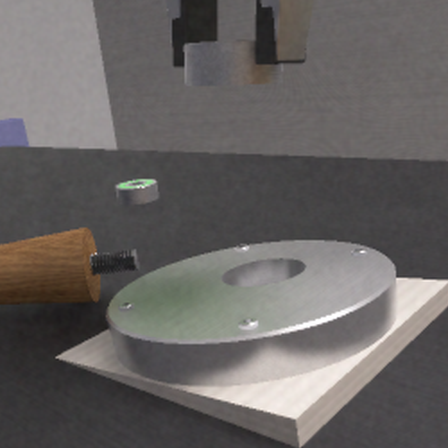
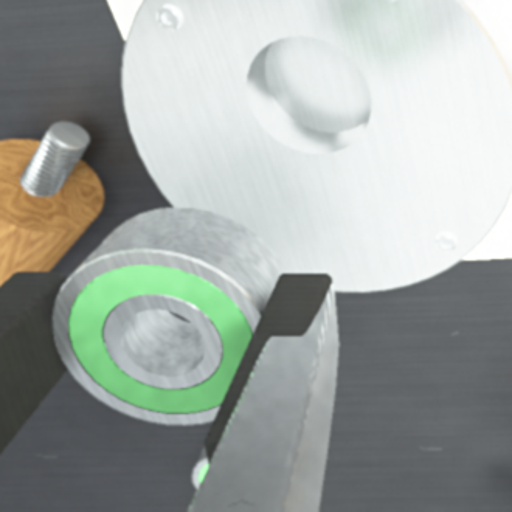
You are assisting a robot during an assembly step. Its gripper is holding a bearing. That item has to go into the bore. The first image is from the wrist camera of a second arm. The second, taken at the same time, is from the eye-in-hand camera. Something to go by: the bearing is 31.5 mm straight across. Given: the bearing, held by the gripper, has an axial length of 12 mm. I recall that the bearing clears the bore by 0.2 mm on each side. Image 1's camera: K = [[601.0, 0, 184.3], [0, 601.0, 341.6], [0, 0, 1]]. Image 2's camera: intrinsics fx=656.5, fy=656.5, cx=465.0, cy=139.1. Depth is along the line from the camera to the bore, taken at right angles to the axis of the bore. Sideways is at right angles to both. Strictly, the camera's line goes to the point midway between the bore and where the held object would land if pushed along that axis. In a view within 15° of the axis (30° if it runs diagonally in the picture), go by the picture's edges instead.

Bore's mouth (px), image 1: (263, 271)
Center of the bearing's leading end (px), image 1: (233, 83)
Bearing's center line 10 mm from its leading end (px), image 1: (233, 49)
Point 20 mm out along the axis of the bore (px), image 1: (255, 219)
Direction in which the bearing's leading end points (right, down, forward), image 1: [0.03, 0.91, 0.42]
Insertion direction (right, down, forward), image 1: [0.18, 0.91, 0.38]
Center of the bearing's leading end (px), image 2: (194, 293)
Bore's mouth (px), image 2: (308, 97)
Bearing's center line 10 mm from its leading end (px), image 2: (168, 334)
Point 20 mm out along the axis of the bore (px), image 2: (278, 135)
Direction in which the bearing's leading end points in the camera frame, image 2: [0.00, -0.38, 0.92]
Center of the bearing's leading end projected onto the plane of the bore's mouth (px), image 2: (323, 114)
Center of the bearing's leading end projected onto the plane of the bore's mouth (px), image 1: (260, 276)
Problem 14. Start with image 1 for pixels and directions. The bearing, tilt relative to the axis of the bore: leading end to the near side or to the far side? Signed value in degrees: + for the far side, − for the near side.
+1
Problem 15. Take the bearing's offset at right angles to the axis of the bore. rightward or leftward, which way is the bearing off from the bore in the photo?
leftward
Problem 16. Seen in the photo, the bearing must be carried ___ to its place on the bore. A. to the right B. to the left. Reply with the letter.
A
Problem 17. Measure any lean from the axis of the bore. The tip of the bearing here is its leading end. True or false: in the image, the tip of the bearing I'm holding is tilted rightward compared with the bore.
False
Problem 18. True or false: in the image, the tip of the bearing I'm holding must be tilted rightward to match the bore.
True
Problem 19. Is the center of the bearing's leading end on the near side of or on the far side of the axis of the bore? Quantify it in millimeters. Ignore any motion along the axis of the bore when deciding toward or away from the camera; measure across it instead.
5.4 mm to the near side
